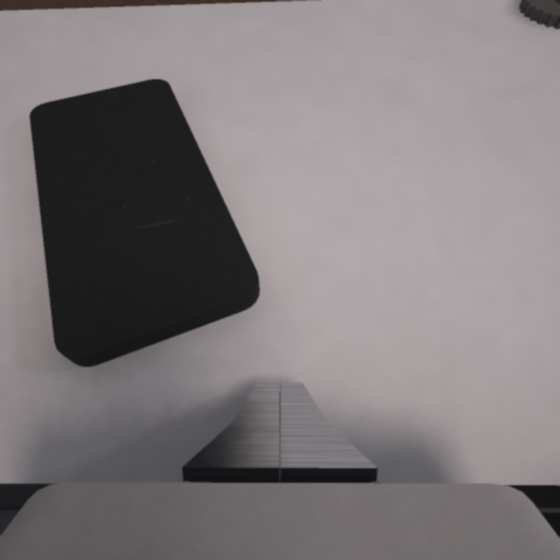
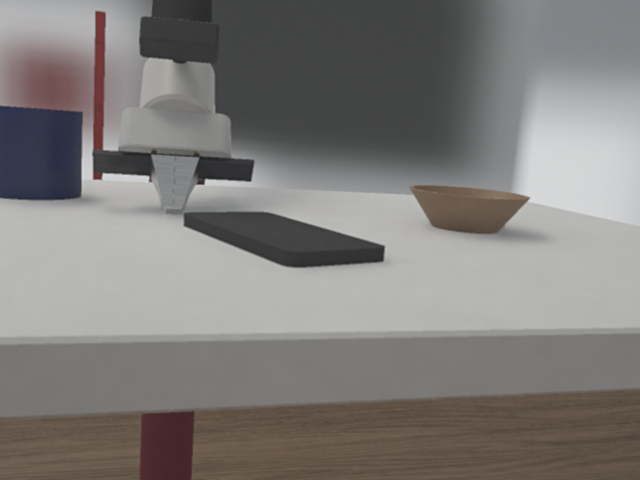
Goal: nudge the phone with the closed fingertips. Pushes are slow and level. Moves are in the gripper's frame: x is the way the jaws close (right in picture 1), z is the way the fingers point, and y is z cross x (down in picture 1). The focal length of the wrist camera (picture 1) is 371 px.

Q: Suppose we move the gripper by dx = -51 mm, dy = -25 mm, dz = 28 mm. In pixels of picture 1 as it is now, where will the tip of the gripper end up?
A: (145, 292)

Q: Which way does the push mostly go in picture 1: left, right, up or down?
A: left

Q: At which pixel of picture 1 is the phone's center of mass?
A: (129, 189)

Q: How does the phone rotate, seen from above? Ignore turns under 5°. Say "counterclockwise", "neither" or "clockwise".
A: clockwise

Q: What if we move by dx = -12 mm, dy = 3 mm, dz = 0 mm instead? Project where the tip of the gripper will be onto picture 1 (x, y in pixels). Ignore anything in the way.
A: (244, 400)
